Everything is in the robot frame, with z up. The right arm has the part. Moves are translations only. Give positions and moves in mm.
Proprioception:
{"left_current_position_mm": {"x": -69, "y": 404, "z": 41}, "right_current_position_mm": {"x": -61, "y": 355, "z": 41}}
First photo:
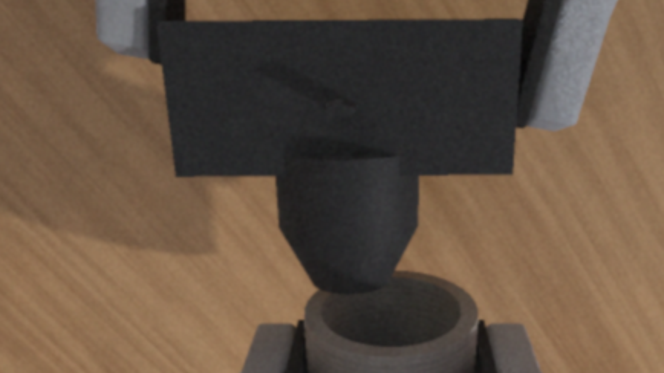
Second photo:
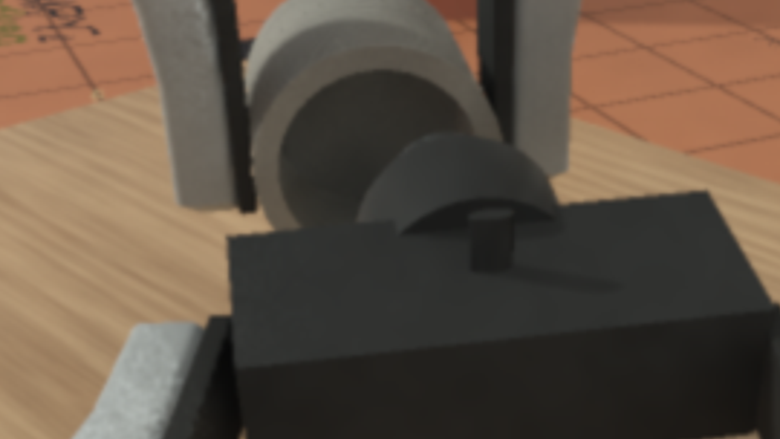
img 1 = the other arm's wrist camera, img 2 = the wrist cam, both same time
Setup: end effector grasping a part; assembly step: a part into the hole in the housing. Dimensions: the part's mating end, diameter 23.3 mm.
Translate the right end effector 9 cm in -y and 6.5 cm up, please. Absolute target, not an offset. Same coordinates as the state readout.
{"x": -61, "y": 265, "z": 106}
